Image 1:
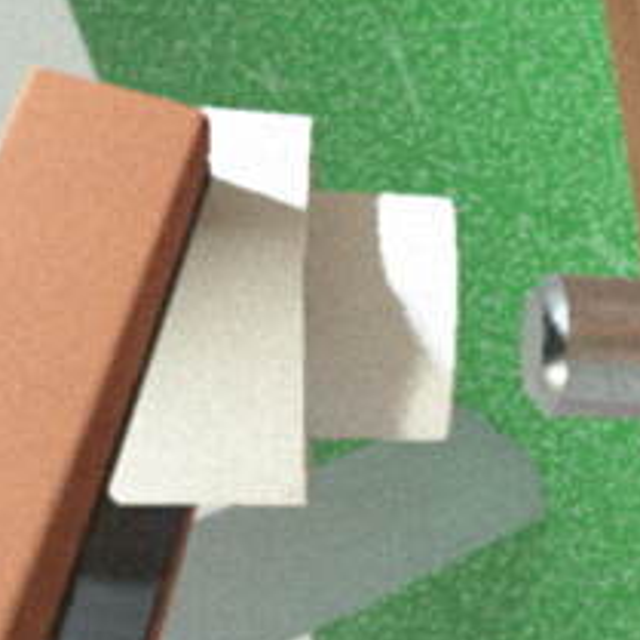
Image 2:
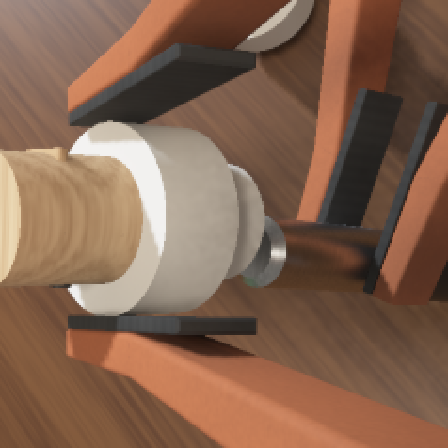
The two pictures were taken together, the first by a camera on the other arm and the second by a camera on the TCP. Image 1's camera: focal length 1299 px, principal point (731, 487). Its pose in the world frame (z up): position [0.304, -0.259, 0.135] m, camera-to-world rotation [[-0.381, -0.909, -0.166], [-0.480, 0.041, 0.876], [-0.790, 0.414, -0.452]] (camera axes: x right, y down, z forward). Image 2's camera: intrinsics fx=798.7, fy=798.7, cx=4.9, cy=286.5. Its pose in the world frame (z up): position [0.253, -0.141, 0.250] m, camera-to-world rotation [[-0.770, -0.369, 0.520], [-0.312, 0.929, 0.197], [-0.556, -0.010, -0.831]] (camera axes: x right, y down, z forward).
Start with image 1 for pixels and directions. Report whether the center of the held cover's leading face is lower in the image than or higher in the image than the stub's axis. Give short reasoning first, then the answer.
Leading end at (447, 321), stub at (531, 343)
Gap along the axis ≈ 9.4 mm
Pushed straight on, it lands at (542, 327)
Its miss has a component of 16.6 px toward the top of the picture
Scale that way ≈ 9.94 px/mm
Offset = 16.6 / 9.94 = 1.7 mm
=> higher

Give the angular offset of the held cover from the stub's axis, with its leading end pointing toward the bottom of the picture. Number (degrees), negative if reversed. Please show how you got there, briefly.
Leading end at (447, 321)
20 mm back along its center line: (228, 311)
If it were straight, that would be at (227, 308)
The difference has a component of 2.9 px toward the bottom of the picture
At about 10.96 px/mm, that's 2.9 / 10.96 = 0.3 mm
Its back end leans asin(0.3 / 20) = 1° that way, so its leading end points toward the top of the picture
=> -1

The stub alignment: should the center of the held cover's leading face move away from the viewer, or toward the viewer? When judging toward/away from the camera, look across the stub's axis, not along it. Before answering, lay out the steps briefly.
Image 1: leading end at (447, 321), stub at (531, 343)
Image 2: leading end at (221, 221), stub at (251, 251)
Let g be the gap along the axis, d the offset away from image 1's camera, and s the offset downward in image 1
s ≈ -1.7 mm
In image 1 it looks 8.1 mm out along the axis: 0.98 g + 0.2 d = 8.1
In image 2 it looks -5.4 mm across the axis (down is positive): 0.92 d + 0.39 s = -5.4
Solving: g = 9.3 mm, d = -5.1 mm
=> away

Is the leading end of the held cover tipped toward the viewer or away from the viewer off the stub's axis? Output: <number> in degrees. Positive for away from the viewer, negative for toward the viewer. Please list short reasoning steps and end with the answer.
If it were straight, the held cover would be seen about 82° from end-on
It's seen about 86° from end-on
Its back end leans 86 - 82 = 4° away from the viewer, so its leading end points toward the viewer
=> -4

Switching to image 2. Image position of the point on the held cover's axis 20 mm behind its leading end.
(141, 220)

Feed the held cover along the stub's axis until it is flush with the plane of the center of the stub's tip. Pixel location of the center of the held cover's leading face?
(255, 225)

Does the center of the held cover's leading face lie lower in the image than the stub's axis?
no

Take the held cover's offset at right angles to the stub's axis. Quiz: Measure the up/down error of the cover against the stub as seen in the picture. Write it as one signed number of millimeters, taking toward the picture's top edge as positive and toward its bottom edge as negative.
+5.4 mm
